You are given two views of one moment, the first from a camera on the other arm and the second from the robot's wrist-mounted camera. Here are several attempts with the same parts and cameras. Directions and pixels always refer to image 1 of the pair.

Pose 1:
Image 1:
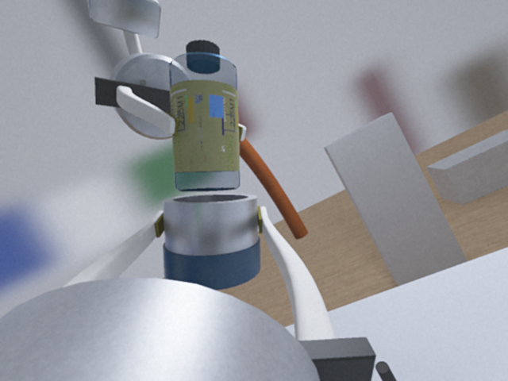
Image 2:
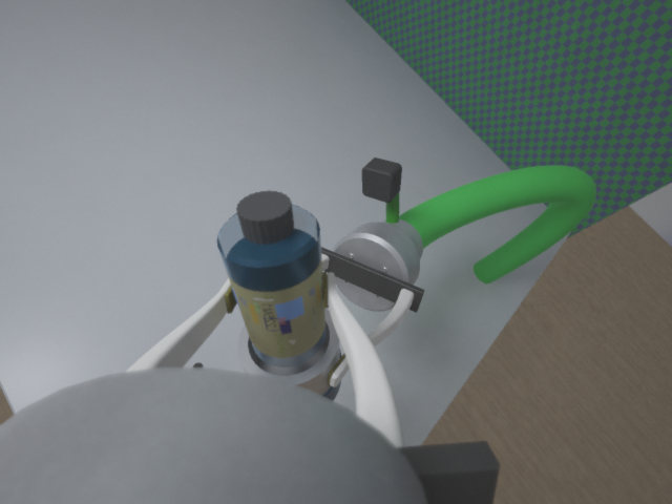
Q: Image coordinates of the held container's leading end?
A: (208, 189)
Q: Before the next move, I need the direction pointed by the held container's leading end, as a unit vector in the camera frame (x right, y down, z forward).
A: [0.02, 1.00, 0.07]

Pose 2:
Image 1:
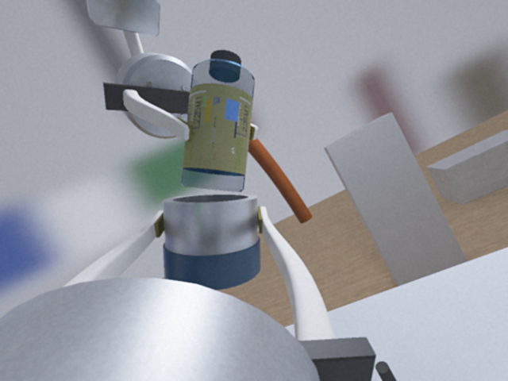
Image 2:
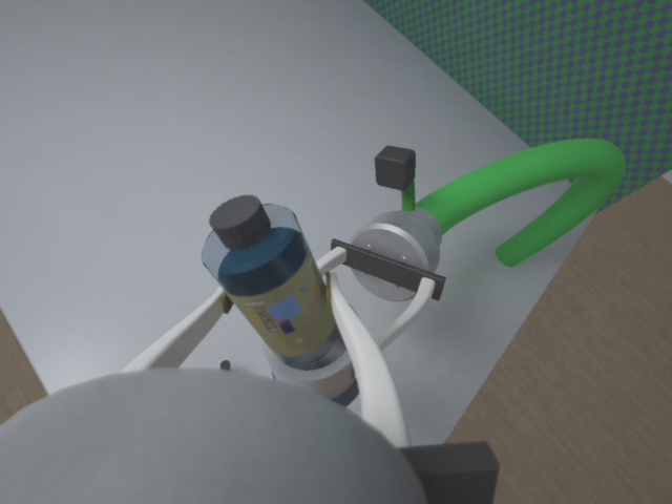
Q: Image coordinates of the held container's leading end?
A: (212, 189)
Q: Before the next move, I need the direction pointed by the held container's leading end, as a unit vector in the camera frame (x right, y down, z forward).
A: [-0.10, 0.99, -0.02]

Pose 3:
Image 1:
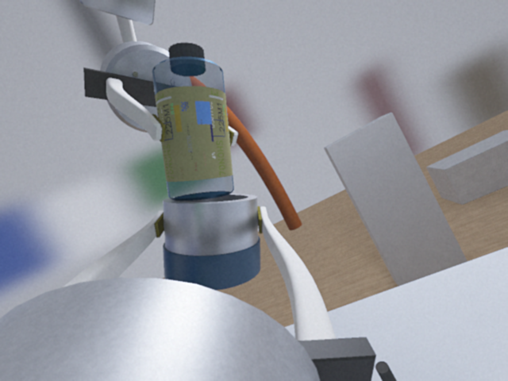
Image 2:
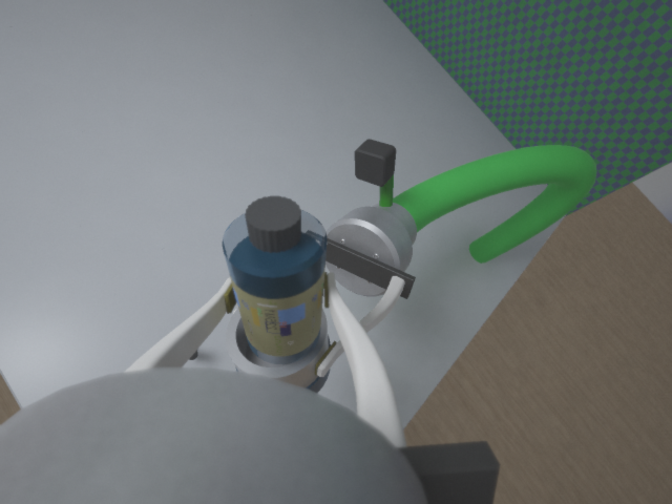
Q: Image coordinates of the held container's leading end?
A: (202, 195)
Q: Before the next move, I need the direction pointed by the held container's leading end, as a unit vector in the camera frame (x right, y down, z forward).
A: [0.08, 0.99, 0.13]

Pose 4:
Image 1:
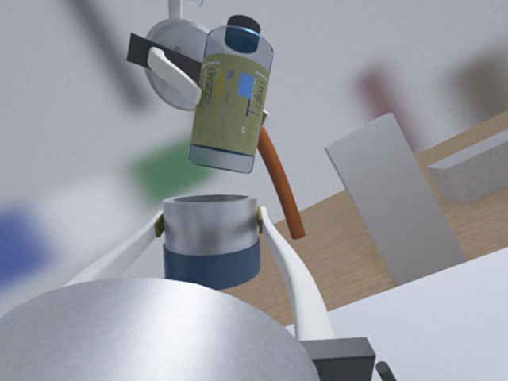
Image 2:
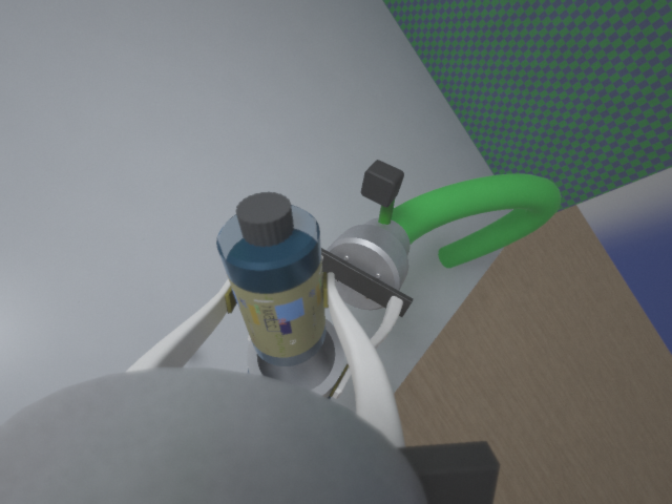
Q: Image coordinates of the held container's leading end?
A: (220, 168)
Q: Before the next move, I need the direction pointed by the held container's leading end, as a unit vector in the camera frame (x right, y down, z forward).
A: [-0.18, 0.98, 0.09]

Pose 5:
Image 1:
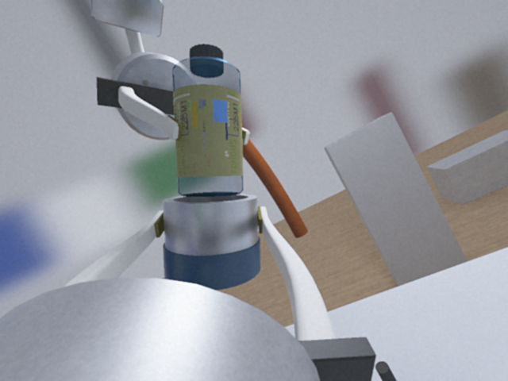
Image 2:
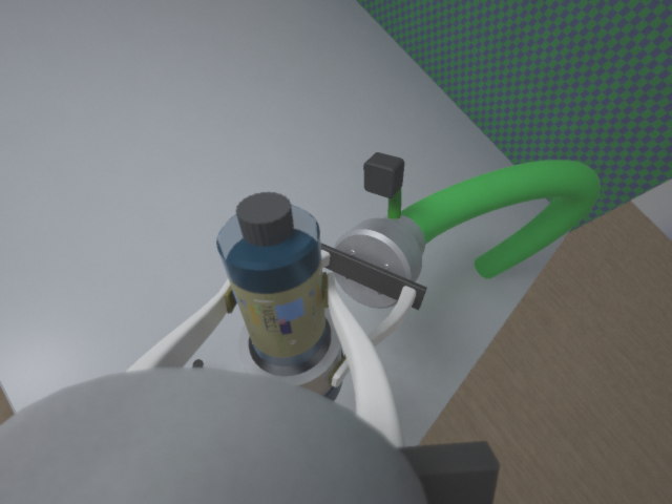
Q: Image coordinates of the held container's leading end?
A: (211, 194)
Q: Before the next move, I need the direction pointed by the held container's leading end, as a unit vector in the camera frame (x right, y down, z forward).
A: [0.02, 1.00, 0.07]

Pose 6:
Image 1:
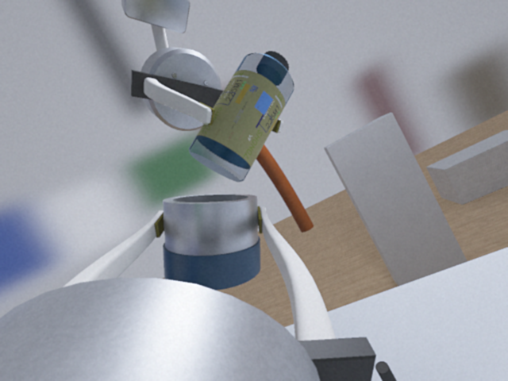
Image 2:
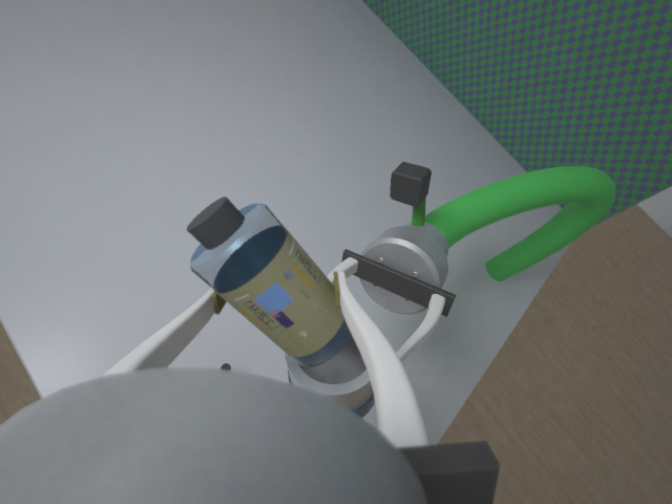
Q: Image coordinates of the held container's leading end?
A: (215, 168)
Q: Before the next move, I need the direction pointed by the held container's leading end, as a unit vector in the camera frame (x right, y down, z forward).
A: [-0.48, 0.87, -0.13]
